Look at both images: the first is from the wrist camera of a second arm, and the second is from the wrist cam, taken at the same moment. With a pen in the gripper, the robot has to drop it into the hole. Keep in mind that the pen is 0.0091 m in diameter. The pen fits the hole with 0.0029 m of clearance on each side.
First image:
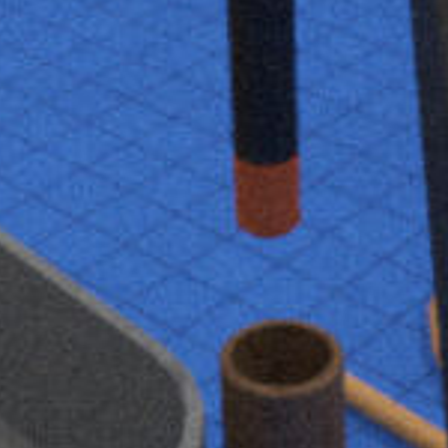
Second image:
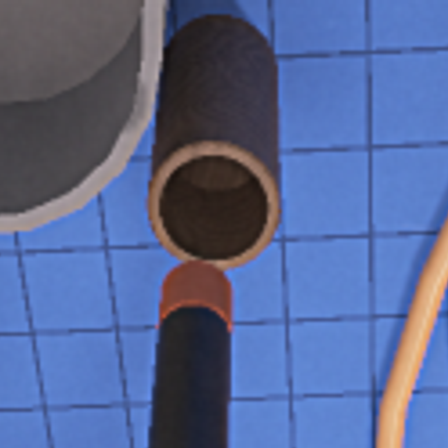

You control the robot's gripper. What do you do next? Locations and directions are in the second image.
It's lined up and straight, so slide it straight in.
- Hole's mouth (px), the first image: [281, 354]
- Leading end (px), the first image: [268, 224]
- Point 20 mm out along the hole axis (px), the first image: [277, 236]
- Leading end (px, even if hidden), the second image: [197, 290]
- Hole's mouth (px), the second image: [213, 209]
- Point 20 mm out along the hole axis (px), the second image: [210, 280]
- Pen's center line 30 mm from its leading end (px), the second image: [189, 419]
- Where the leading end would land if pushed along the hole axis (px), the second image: [201, 208]
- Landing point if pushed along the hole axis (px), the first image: [273, 359]
